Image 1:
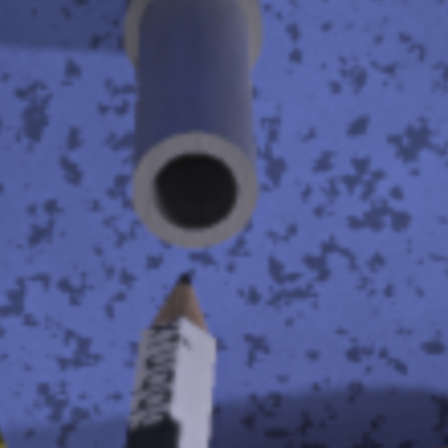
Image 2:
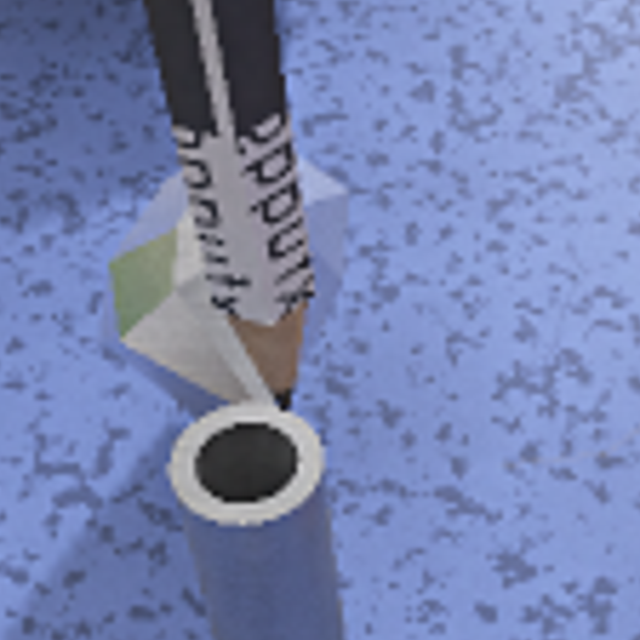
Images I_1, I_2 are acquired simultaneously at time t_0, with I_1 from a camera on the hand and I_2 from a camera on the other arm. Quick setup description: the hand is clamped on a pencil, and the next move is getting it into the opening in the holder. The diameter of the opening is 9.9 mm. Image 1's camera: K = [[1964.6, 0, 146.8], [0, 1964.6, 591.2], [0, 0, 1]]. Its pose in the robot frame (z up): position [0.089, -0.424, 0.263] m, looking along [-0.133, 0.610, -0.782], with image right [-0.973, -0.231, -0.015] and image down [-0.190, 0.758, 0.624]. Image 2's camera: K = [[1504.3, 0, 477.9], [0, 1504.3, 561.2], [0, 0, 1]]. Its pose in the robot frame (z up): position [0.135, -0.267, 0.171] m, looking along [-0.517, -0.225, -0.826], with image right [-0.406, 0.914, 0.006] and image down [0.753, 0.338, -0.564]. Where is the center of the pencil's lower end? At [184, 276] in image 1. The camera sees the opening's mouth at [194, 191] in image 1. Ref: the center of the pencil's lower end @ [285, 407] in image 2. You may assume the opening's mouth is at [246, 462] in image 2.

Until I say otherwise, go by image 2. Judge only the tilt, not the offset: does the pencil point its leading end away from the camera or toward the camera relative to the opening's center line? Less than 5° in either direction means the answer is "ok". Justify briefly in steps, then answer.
If it were straight, the pencil would be seen about 41° from end-on
It's seen about 38° from end-on
Its rear end leans 41 - 38 = 3° toward the camera, so its leading end points away from the camera
So: ok

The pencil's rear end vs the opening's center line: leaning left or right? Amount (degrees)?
left, 1°

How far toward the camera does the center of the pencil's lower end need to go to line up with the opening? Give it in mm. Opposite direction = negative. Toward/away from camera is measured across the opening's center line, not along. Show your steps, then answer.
Image 2: leading end at [285, 407], opening at [246, 462]
Image 1: leading end at [184, 276], opening at [194, 191]
Let g be the gap along the axis, d the offset away from image 2's camera, and s the offset to the right in image 2
s ≈ 4.3 mm
In image 2 it looks 4.1 mm out along the axis: 0.63 g + 0.78 d - 0.02 s = 4.1
In image 1 it looks -1.2 mm across the axis (right is positive): 0.93 d + 0.37 s = -1.2
Solving: g = 10.4 mm, d = -3.0 mm
So: -3.0

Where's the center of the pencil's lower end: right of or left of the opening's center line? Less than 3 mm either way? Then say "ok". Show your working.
Leading end at [285, 407], opening at [246, 462]
Gap along the axis ≈ 10.4 mm
Pushed straight in, it lands at [296, 479]
Its miss has a component of 46.2 px right
Scale that way ≈ 10.67 px/mm
Offset = 46.2 / 10.67 = 4.3 mm
So: right
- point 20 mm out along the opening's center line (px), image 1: [195, 278]
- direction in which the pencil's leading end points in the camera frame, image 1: [0.07, -0.62, 0.78]
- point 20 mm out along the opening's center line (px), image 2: [217, 314]
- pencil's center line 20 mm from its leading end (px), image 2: [255, 250]
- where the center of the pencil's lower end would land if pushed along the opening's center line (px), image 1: [184, 231]

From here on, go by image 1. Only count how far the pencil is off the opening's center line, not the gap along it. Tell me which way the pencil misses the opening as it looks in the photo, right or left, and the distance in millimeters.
Left, 1.2 millimeters

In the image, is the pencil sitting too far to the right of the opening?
No
